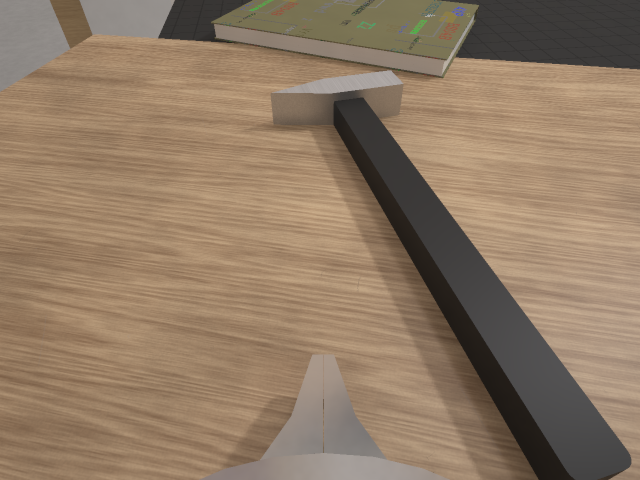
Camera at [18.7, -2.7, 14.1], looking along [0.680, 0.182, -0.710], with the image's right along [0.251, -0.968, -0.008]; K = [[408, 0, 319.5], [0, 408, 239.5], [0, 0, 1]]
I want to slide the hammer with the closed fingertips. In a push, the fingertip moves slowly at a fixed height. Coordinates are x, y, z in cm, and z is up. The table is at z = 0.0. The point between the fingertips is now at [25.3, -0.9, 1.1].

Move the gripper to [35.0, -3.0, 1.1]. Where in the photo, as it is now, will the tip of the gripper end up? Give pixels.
[410, 198]

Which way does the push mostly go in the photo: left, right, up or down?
up

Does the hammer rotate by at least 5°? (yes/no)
yes
